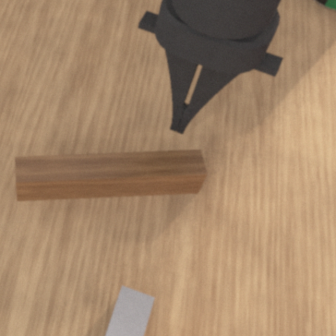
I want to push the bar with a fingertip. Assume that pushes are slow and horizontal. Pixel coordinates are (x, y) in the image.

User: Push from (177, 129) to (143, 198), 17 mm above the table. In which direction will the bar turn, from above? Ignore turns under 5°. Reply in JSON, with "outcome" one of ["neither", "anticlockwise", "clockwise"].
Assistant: {"outcome": "clockwise"}
